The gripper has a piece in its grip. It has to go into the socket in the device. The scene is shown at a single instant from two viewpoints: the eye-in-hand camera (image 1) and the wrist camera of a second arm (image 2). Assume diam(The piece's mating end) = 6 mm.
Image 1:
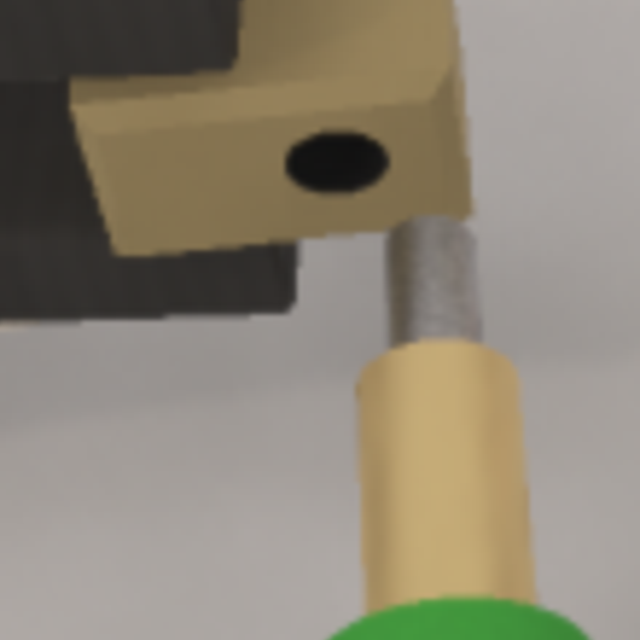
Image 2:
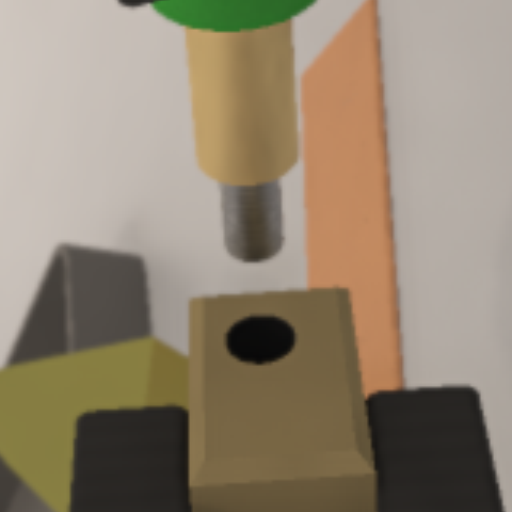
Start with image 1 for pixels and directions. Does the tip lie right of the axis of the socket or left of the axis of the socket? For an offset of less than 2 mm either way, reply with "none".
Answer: Right

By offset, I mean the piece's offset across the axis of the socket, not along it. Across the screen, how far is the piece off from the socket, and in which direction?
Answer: 5.8 mm to the right

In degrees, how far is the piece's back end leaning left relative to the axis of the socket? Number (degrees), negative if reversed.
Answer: 0

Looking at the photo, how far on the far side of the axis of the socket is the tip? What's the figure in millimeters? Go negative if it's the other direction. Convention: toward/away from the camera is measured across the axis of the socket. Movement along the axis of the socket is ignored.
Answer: -0.5

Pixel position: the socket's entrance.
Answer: [336, 163]

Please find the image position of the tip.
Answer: [429, 241]

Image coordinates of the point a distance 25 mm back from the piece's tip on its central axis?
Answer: [450, 597]

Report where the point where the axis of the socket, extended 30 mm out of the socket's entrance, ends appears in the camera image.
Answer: [349, 576]

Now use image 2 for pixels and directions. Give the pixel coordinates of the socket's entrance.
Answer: [260, 338]

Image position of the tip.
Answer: [254, 244]

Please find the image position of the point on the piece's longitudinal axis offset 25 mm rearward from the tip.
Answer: [238, 27]

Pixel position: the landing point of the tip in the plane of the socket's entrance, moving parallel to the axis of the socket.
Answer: [258, 299]

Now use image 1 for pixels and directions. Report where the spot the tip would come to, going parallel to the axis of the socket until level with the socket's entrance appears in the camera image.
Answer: [424, 154]

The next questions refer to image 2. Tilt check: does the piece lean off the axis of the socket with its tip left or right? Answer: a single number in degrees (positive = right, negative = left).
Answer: 0

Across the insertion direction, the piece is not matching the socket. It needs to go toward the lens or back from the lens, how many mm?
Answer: Toward the lens, 5.8 mm.

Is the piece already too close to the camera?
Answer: No
